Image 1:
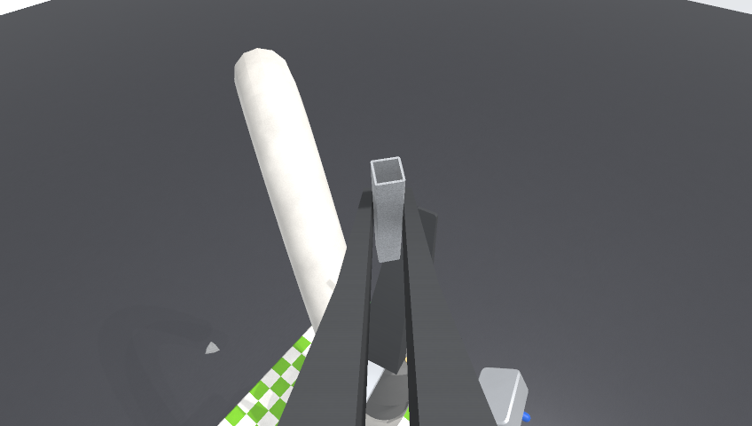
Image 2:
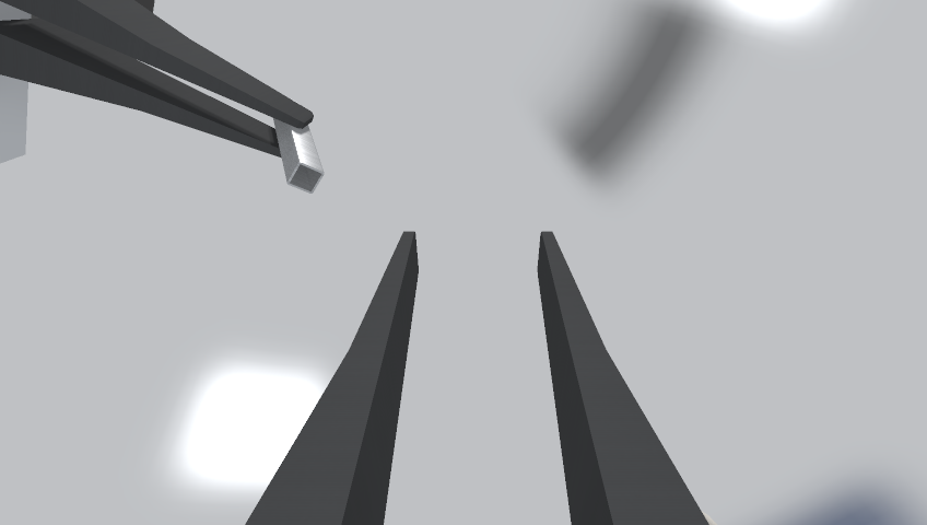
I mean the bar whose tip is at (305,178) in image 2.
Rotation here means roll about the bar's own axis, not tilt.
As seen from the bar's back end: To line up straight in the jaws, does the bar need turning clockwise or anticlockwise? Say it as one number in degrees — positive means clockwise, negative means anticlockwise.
11

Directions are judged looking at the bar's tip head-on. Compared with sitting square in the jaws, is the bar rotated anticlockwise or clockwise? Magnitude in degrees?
Clockwise, 11°

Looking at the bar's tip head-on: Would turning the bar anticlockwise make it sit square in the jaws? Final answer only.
Yes

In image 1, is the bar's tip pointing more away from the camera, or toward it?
Away
